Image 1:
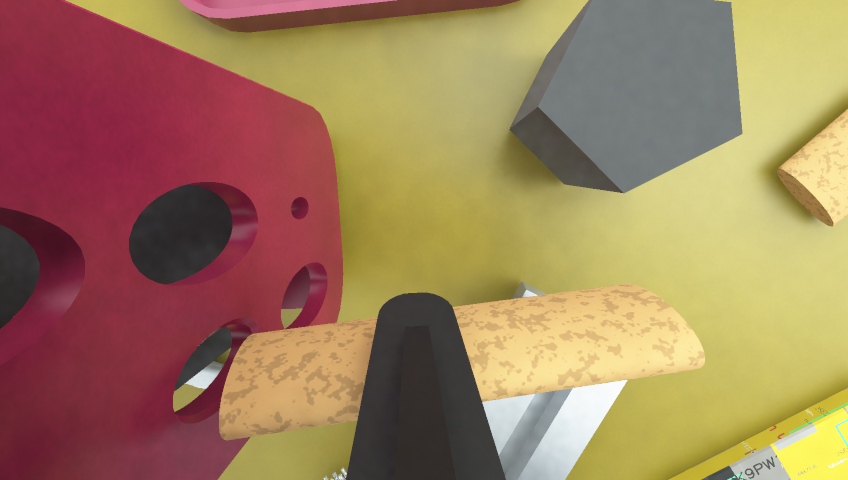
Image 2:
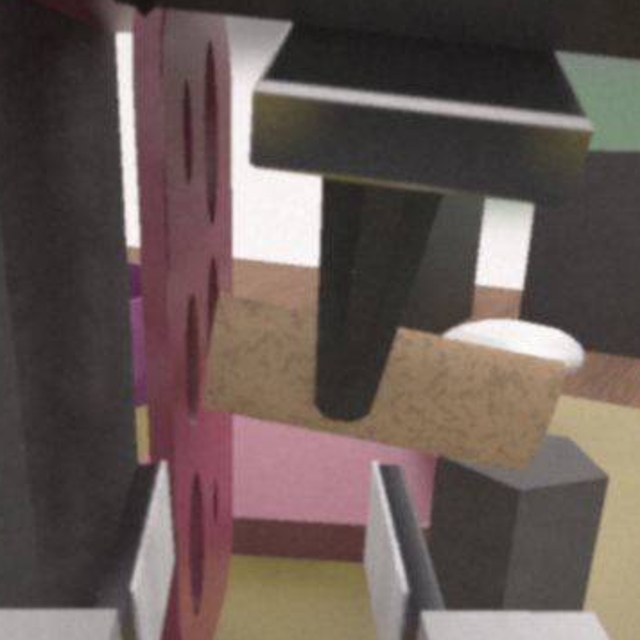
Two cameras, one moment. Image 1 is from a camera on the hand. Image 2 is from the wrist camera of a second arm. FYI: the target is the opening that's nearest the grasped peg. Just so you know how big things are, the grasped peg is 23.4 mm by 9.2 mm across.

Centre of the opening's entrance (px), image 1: [224, 364]
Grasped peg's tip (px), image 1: [243, 380]
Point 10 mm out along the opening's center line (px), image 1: [289, 363]
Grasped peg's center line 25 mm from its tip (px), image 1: [415, 355]
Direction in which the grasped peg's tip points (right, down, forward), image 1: [-0.99, 0.12, -0.08]
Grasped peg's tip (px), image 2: [211, 352]
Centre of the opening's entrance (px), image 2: [192, 361]
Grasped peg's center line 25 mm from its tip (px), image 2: [343, 379]
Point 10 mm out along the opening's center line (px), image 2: [245, 363]
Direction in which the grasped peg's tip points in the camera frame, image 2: [-0.98, -0.19, 0.01]
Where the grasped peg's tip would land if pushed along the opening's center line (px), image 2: [190, 351]
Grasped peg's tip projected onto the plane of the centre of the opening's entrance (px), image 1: [217, 380]
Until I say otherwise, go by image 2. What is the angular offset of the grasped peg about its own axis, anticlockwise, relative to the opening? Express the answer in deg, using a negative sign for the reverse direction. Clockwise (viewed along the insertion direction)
8
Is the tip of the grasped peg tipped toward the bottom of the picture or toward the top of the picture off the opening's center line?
Up
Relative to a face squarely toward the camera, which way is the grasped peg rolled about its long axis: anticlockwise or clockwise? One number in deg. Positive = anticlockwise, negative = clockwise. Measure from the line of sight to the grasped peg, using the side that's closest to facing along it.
25
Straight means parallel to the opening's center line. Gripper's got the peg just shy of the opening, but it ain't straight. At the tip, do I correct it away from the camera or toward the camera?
Away
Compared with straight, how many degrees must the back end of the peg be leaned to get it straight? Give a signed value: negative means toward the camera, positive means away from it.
-6°
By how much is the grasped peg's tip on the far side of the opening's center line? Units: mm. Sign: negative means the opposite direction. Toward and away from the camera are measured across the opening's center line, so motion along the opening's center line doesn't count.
-2
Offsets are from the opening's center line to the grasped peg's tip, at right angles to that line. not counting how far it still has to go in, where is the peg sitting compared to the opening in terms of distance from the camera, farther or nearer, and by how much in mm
nearer, 2 mm
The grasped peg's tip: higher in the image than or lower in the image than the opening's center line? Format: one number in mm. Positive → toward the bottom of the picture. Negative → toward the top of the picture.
-2
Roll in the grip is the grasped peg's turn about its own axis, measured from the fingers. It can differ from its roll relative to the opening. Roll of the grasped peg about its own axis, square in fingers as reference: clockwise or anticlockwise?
Clockwise
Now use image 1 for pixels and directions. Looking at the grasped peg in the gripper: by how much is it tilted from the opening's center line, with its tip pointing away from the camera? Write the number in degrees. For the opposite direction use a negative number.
-8
